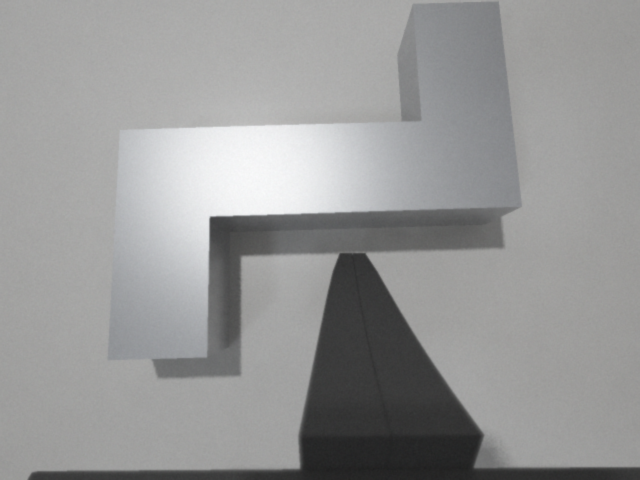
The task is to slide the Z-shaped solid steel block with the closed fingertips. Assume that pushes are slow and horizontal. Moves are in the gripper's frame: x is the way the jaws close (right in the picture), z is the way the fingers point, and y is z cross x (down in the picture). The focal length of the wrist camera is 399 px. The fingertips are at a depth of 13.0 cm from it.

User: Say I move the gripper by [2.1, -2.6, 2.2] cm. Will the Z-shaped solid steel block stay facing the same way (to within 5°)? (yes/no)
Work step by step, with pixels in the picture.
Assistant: The push goes from [351, 265] to [412, 165].
In the picture, it goes mostly up.
The center of mass is at [317, 181].
The push's line passes right of the center of mass.
Pushing up, right of the center of mass, turns it counterclockwise.
Answer: no

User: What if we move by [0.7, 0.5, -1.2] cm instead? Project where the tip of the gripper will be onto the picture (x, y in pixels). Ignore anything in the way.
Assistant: [376, 301]
